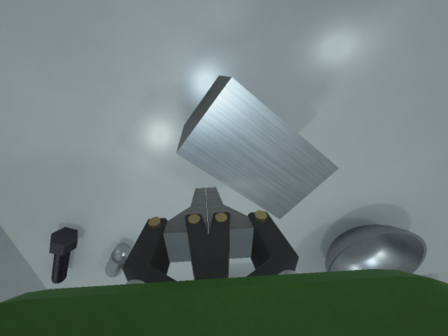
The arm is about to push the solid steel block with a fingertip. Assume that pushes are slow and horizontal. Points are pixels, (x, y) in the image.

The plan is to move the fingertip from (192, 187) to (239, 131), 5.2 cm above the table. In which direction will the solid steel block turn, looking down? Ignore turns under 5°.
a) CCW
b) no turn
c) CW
c
